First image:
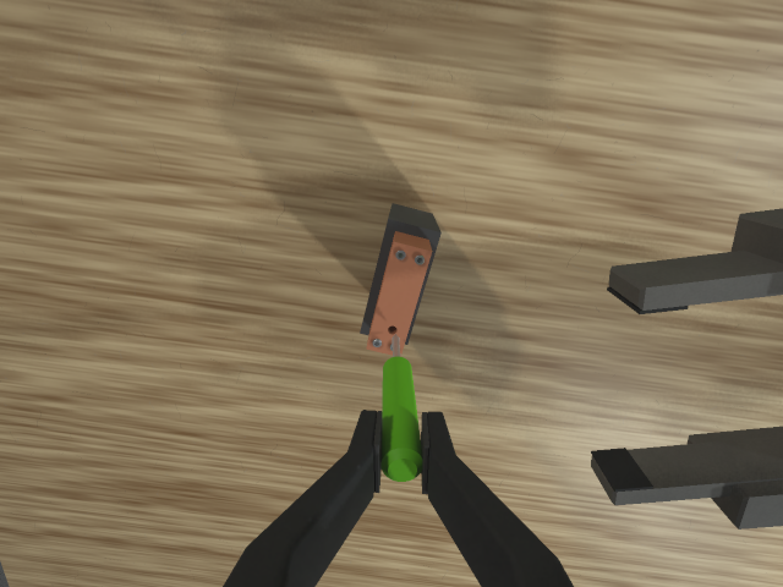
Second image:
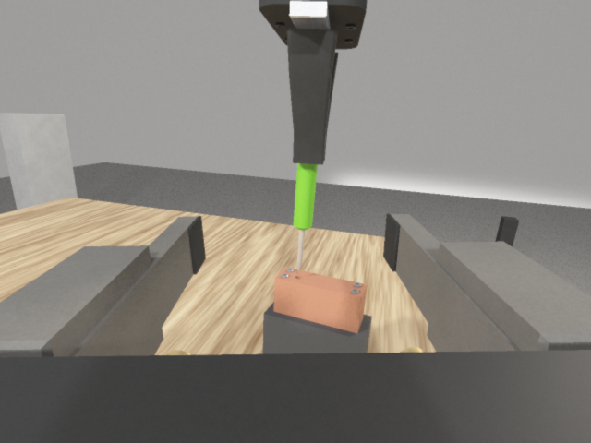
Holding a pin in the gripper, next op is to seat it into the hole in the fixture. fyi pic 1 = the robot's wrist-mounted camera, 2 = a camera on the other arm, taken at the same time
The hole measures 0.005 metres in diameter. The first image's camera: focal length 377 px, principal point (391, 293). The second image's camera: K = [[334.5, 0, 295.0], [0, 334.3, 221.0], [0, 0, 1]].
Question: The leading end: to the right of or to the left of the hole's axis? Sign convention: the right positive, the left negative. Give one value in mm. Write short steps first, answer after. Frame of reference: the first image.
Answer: Leading end at (395, 334), hole at (392, 330)
Gap along the axis ≈ 4.6 mm
Pushed straight in, it lands at (395, 330)
Its miss has a component of 3.2 px to the right
Scale that way ≈ 1.89 px/mm
Offset = 3.2 / 1.89 = 1.7 mm
=> 1.7

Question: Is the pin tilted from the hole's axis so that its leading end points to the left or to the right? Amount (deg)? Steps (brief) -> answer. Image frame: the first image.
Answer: Leading end at (395, 334)
50 mm back along its center line: (398, 388)
If it were straight, that would be at (392, 391)
The difference has a component of 5.7 px to the right
At about 2.54 px/mm, that's 5.7 / 2.54 = 2.2 mm
Its back end leans asin(2.2 / 50) = 3° that way, so its leading end points to the left
=> Left, 3°

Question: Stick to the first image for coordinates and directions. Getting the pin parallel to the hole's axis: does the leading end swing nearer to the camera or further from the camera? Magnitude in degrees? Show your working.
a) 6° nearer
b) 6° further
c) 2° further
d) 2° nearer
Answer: If it were straight, the pin would be seen about 27° from end-on
It's seen about 25° from end-on
Its back end leans 27 - 25 = 2° nearer to the camera, so its leading end points further from the camera
=> d

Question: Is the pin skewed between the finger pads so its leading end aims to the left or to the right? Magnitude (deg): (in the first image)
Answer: Left, 3°
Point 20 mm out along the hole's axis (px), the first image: (391, 348)
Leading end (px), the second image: (298, 272)
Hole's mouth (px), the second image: (298, 277)
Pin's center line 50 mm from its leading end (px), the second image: (304, 204)
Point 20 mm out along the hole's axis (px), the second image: (300, 251)
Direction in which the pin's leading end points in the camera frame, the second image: [-0.07, 0.93, 0.35]
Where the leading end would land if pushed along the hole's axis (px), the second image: (298, 278)
